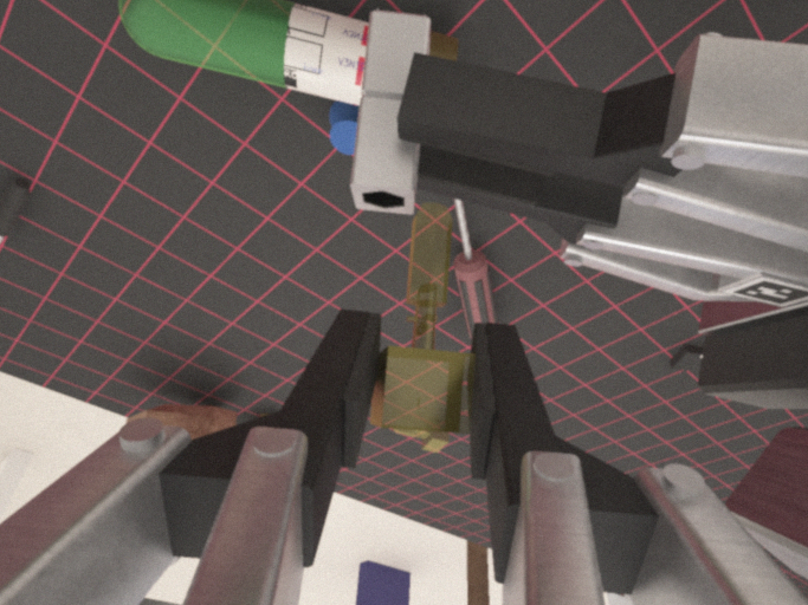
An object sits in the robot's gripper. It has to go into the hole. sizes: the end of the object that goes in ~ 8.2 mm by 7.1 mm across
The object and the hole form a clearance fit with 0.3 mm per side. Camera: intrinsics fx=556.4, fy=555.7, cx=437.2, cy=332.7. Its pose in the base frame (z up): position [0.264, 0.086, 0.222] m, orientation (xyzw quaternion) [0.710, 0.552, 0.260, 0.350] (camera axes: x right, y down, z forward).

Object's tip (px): (433, 207)
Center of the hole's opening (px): (383, 200)
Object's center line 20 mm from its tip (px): (425, 307)
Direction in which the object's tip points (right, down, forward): [0.07, -0.99, 0.14]
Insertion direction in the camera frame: [0.09, -0.99, 0.14]
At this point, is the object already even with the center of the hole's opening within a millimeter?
Yes
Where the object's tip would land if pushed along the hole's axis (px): (433, 205)
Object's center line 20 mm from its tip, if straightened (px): (424, 307)
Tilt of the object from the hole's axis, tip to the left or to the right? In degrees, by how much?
1° left
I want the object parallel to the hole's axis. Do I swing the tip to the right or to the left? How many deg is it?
1° right
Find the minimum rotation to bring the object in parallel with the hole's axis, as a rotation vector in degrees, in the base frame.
[1, 0, 0]
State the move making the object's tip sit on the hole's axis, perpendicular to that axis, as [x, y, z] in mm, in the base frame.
[-3.3, -9.3, -0.4]
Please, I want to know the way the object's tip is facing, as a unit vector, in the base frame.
[-0.47, 0.18, -0.86]
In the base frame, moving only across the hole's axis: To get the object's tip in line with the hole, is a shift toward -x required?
Yes
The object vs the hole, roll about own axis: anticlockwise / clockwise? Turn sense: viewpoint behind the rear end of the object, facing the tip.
Clockwise
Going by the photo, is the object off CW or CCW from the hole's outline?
It's off 9° CW.
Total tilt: 1°
